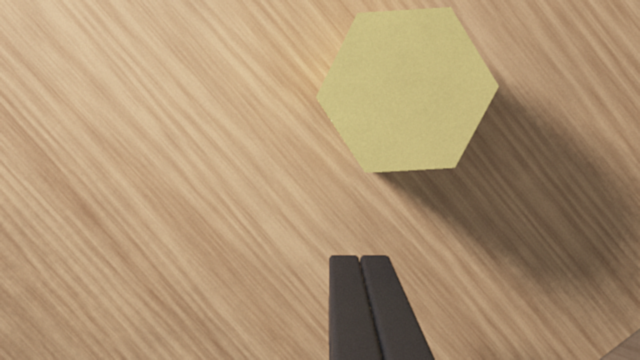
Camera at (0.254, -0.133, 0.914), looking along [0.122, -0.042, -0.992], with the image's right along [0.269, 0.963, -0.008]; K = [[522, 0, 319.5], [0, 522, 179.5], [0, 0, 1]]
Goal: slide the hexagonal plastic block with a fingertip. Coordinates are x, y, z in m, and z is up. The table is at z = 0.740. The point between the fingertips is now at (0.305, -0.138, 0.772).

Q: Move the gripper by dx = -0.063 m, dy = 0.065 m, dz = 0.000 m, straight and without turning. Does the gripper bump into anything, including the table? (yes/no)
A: yes
